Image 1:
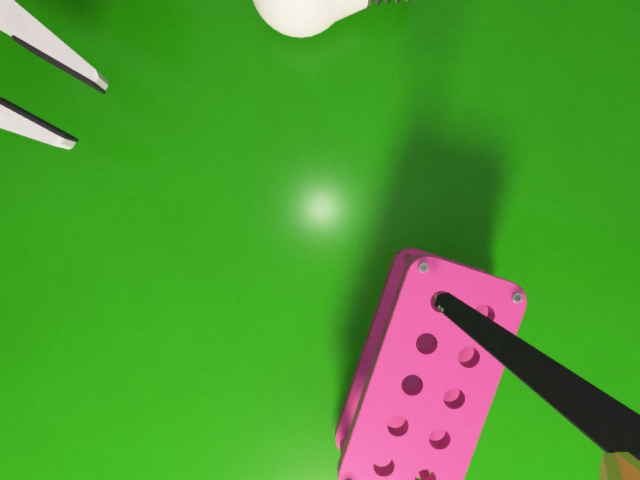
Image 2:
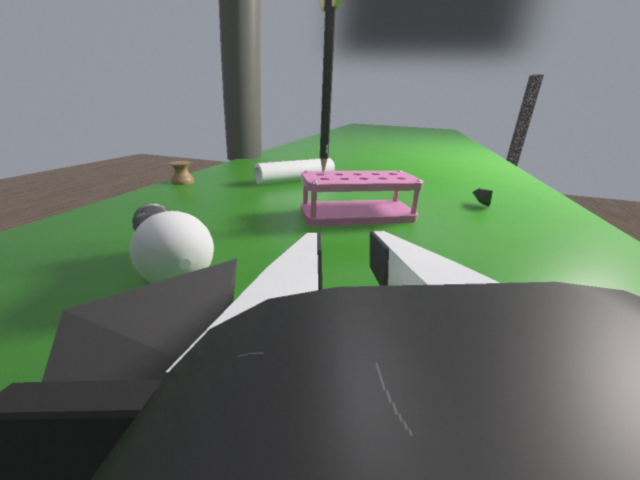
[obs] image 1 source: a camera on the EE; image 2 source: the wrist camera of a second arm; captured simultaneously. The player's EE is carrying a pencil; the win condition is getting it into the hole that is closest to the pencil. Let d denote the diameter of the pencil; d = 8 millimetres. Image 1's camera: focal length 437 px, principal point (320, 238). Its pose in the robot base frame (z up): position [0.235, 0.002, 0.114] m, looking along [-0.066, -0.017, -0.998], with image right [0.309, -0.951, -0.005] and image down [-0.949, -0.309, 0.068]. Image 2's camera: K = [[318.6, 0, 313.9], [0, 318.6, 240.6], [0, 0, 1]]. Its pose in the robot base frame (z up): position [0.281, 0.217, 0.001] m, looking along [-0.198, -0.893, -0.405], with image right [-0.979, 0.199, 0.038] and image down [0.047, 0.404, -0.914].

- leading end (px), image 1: (435, 295)
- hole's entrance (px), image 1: (441, 301)
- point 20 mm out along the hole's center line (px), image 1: (456, 313)
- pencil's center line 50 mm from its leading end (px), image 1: (479, 328)
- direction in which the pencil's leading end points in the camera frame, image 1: [0.01, -0.06, 1.00]
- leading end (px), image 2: (323, 174)
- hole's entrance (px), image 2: (324, 179)
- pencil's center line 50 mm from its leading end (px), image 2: (325, 112)
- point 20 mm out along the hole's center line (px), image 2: (325, 156)
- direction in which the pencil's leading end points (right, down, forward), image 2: [-0.03, 0.91, 0.42]
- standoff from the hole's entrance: 5.0 mm
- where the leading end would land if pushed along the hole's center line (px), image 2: (323, 180)
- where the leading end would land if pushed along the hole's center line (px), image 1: (432, 292)
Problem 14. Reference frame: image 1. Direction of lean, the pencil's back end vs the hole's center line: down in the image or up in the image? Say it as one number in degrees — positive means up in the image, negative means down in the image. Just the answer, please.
1
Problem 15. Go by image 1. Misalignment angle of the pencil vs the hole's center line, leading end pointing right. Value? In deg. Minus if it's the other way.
0
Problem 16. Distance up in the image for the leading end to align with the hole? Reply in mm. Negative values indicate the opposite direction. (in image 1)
-3.6
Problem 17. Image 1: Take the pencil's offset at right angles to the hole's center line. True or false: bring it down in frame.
True
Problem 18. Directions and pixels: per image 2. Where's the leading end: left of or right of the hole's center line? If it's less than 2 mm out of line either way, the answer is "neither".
neither
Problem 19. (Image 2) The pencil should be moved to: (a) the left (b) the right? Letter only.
b
